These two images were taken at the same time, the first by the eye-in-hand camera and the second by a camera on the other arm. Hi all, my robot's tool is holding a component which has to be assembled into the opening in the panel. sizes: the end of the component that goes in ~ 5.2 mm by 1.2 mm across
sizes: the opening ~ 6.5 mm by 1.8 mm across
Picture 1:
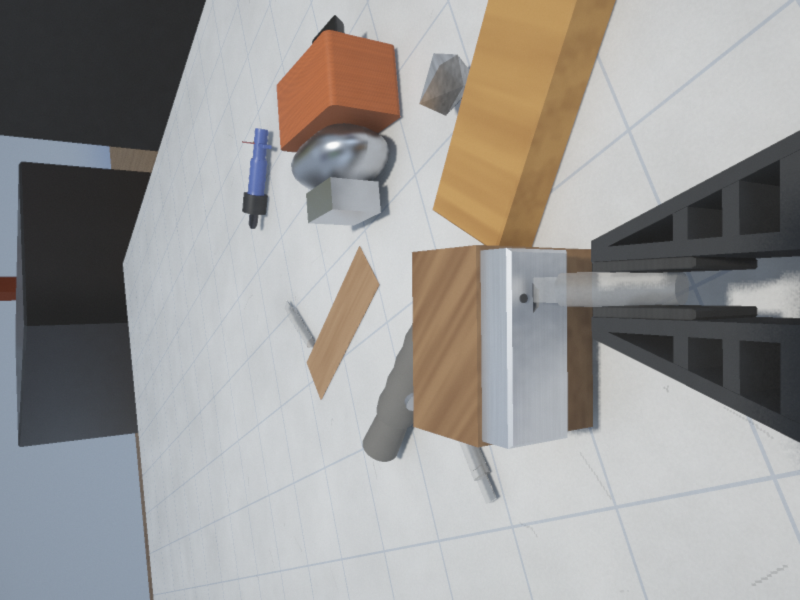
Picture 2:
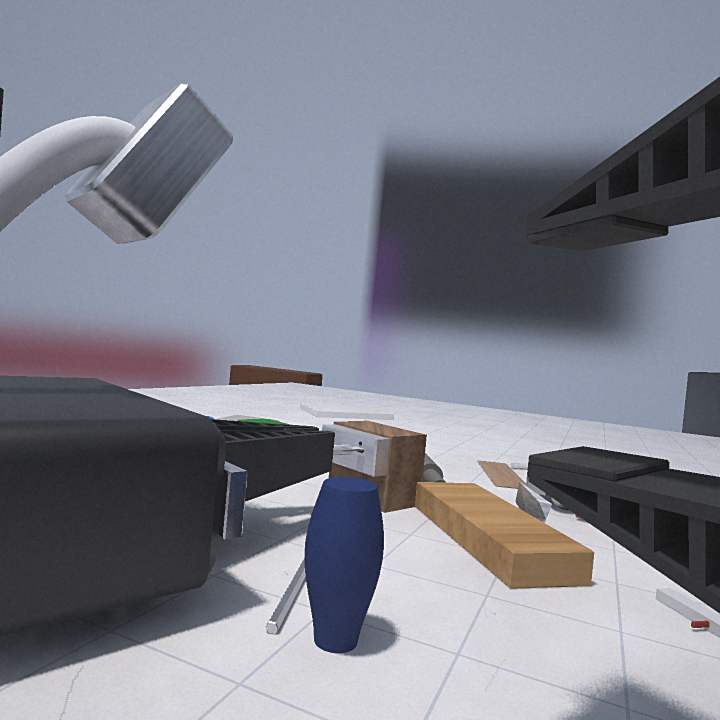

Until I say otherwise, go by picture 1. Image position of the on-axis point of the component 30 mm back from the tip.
[659, 288]

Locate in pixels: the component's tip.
[535, 290]

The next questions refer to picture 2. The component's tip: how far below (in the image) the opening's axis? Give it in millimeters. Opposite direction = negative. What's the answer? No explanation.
-1.0

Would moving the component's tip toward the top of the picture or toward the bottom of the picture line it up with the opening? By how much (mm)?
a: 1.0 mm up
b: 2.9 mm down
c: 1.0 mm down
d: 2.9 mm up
c

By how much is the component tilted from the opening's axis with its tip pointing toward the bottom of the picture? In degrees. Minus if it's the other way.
1

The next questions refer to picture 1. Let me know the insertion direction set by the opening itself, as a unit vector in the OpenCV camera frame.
[-0.53, -0.01, 0.85]

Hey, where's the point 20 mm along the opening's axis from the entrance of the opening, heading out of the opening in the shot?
[612, 298]

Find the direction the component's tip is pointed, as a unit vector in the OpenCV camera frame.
[-0.51, -0.01, 0.86]

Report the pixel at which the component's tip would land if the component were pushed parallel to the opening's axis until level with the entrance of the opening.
[530, 290]

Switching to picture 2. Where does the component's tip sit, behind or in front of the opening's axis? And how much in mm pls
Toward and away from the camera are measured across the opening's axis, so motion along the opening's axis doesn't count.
in front, 2.0 mm

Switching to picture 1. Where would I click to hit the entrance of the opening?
[535, 298]

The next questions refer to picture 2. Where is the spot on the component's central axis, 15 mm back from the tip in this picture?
[336, 449]

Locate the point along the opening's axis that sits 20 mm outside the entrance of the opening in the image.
[327, 453]

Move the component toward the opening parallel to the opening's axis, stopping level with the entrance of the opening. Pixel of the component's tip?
[362, 448]

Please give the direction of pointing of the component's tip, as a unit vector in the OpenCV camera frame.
[0.74, 0.08, 0.67]

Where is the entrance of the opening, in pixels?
[360, 451]

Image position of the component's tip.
[360, 448]

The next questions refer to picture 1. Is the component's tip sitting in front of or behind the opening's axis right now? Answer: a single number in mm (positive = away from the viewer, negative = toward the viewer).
-1.5

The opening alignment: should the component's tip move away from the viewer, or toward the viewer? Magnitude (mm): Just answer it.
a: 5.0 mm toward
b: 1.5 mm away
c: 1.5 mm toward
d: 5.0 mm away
b
